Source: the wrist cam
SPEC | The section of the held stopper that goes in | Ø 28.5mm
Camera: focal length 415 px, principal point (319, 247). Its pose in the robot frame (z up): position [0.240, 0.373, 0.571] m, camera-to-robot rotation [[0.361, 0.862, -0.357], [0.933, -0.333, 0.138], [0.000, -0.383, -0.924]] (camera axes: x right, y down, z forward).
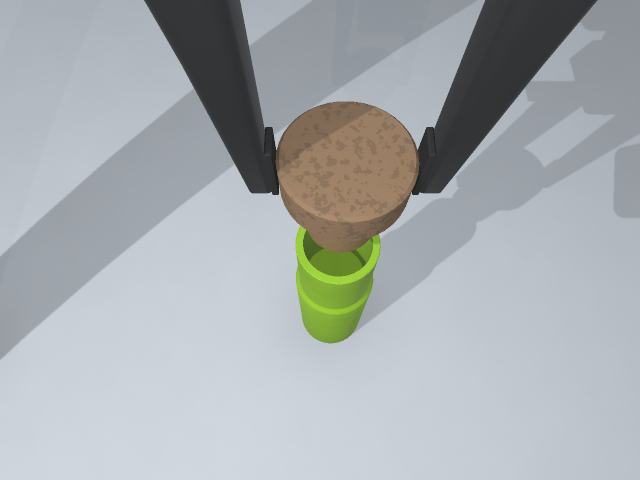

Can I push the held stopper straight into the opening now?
Yes. It's lined up and straight, so slide it straight in.
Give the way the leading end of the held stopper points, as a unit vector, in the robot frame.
[0.00, 0.00, -1.00]
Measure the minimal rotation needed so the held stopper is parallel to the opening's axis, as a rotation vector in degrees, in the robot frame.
[0, 0, 0]
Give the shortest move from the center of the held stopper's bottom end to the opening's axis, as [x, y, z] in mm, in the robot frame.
[0.0, 0.0, 0.0]
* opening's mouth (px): (338, 243)
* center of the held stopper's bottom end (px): (340, 220)
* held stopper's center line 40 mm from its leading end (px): (347, 155)
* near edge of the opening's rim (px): (334, 276)
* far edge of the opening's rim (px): (341, 212)
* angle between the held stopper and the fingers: 2°
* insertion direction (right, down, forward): [0.00, 0.38, 0.92]
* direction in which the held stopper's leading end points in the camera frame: [0.00, 0.38, 0.92]
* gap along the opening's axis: 21.6 mm
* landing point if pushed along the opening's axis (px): (338, 243)
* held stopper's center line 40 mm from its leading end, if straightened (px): (347, 155)
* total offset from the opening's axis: 0.0 mm
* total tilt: 0°
